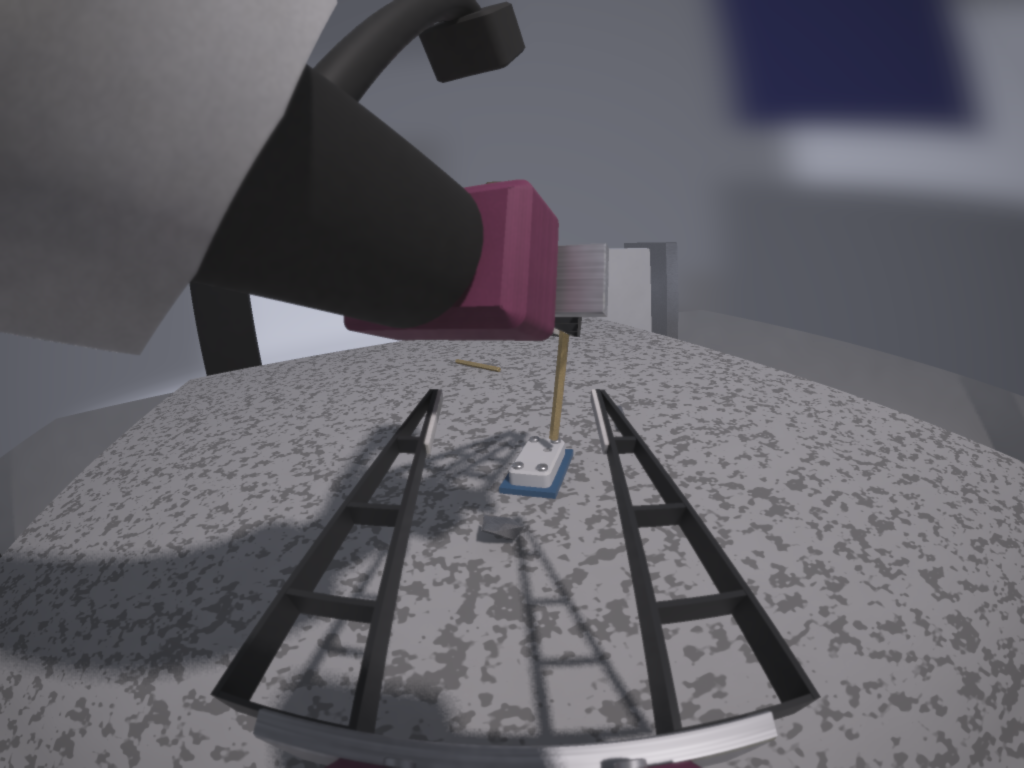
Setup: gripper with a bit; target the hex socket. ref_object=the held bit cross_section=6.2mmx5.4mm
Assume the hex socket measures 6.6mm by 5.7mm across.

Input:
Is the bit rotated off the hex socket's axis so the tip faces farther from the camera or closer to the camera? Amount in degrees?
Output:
farther, 4°
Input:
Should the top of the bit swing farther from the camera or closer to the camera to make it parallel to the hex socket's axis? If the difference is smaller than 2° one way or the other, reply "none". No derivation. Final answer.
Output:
farther
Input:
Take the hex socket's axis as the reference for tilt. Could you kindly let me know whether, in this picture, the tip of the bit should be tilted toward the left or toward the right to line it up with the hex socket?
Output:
The tip should be tilted toward the right.
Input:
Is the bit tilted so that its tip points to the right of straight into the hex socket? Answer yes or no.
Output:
no
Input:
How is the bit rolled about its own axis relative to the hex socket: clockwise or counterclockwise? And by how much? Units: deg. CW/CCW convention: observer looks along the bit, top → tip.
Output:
Can't tell exactly from this view: probably between 20° clockwise and 28° counterclockwise. I'd look again from closer, or from another side.
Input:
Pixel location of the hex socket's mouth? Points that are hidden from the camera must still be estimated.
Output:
(547, 449)
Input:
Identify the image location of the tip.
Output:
(553, 438)
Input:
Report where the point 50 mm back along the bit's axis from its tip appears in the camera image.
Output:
(561, 365)
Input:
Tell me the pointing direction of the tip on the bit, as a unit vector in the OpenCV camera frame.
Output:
[-0.05, 0.92, 0.38]
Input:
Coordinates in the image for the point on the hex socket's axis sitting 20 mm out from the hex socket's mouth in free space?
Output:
(546, 421)
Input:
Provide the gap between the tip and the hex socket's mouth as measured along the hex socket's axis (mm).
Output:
7.9 mm
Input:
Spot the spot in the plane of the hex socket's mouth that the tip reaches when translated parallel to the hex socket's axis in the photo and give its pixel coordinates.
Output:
(554, 449)
